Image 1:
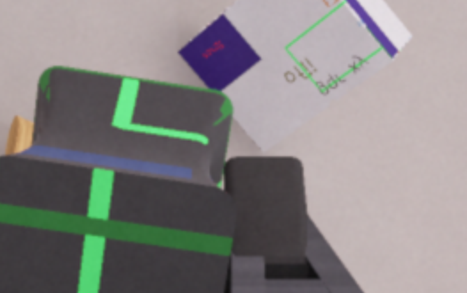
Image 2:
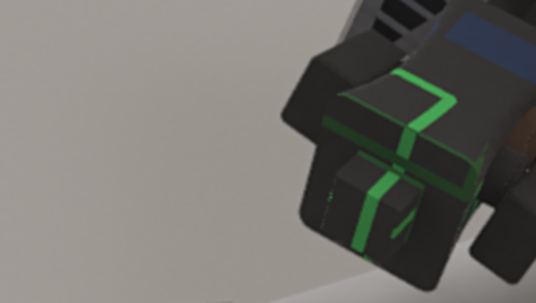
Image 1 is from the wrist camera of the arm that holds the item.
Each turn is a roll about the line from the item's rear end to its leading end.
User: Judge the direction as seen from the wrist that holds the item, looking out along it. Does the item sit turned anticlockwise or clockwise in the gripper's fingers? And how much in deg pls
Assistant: Clockwise, 9 degrees
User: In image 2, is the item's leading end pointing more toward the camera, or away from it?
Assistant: Toward
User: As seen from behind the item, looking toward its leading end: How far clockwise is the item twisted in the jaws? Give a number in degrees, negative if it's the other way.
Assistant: 9
